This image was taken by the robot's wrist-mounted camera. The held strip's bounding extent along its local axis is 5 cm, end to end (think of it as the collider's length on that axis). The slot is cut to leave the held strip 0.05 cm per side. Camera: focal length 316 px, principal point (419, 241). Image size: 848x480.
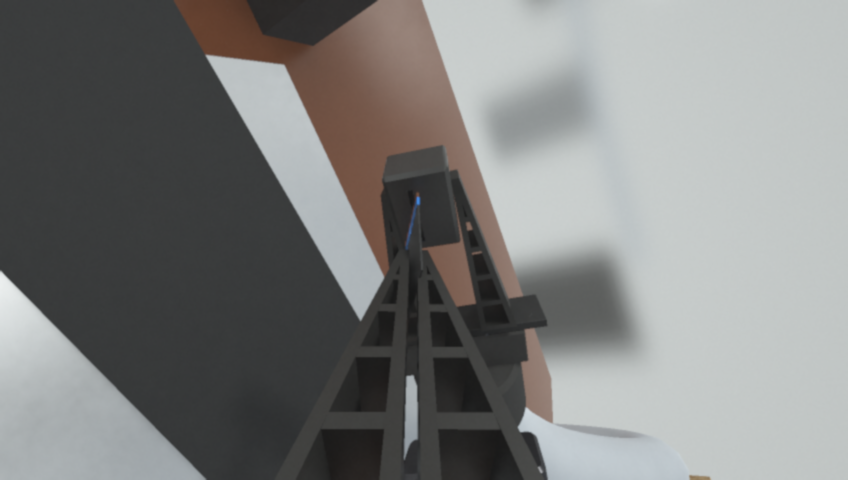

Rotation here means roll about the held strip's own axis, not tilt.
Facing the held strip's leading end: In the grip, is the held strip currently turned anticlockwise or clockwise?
anticlockwise
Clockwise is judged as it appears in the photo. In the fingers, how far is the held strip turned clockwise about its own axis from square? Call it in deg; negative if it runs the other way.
10
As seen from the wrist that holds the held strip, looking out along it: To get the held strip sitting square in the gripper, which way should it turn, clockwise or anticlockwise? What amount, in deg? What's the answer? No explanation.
anticlockwise, 10 degrees
